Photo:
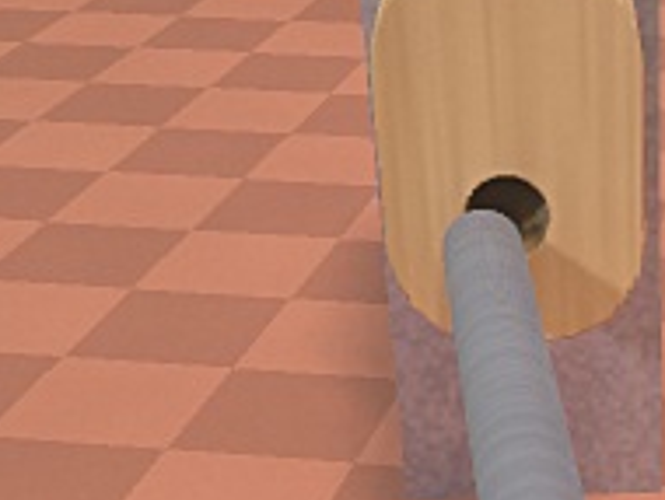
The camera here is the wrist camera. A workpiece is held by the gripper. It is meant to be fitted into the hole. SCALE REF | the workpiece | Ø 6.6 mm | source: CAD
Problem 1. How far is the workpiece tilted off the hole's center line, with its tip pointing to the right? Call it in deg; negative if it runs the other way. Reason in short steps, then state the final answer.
Tip at [482, 248]
30 mm back along its center line: [513, 408]
If it were straight, that would be at [473, 409]
The difference has a component of 39.3 px to the right
At about 14.62 px/mm, that's 39.3 / 14.62 = 2.7 mm
Its back end leans asin(2.7 / 30) = 5° that way, so its tip points to the left
=> -5
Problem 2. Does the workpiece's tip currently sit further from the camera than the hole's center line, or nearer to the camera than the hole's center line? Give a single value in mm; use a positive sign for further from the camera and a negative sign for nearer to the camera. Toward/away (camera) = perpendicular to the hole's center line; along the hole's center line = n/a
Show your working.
Tip at [482, 248], hole at [507, 218]
Gap along the axis ≈ 0.4 mm
Pushed straight in, it lands at [482, 246]
Its miss has a component of 29.9 px further from the camera
Scale that way ≈ 11.82 px/mm
Offset = 29.9 / 11.82 = 2.5 mm
=> +2.5
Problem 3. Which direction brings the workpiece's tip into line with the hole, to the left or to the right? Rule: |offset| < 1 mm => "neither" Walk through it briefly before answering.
Tip at [482, 248], hole at [507, 218]
Gap along the axis ≈ 0.4 mm
Pushed straight in, it lands at [482, 246]
Its miss has a component of 23.5 px to the left
Scale that way ≈ 12.29 px/mm
Offset = 23.5 / 12.29 = 1.9 mm
=> Right
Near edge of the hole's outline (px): [508, 177]
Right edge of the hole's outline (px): [549, 221]
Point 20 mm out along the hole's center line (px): [504, 316]
